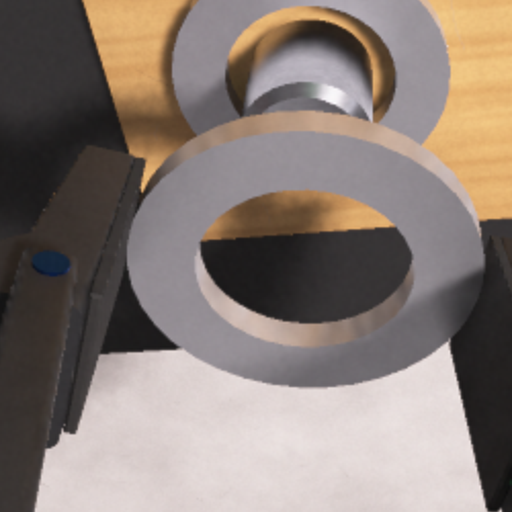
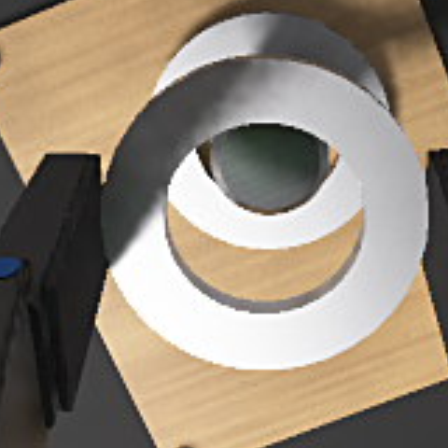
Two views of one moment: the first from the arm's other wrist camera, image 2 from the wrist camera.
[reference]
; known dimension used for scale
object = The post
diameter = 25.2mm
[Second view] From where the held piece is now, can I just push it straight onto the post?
Yes. It's lined up and straight, so slide it straight on.
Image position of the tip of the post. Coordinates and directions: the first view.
(305, 144)
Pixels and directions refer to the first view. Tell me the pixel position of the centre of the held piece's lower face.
(306, 250)
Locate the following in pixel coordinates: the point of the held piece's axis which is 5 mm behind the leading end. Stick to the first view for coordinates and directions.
(304, 272)
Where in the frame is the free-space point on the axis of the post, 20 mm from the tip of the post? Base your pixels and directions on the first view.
(300, 215)
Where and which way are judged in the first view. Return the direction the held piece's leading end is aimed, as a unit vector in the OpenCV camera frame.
[0.04, -0.61, 0.79]
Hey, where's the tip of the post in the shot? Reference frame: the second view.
(269, 161)
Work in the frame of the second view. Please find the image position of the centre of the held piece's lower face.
(264, 210)
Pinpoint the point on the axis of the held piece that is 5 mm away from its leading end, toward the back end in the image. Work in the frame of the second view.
(264, 220)
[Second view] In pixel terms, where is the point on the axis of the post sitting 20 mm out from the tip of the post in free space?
(271, 192)
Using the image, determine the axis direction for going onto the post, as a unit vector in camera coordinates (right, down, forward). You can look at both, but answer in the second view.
[-0.01, -0.23, 0.97]
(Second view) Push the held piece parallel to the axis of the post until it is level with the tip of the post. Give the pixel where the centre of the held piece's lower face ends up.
(264, 163)
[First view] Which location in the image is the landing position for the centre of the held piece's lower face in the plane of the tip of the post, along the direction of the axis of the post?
(312, 144)
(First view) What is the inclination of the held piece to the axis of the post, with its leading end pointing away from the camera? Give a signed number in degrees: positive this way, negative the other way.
-1
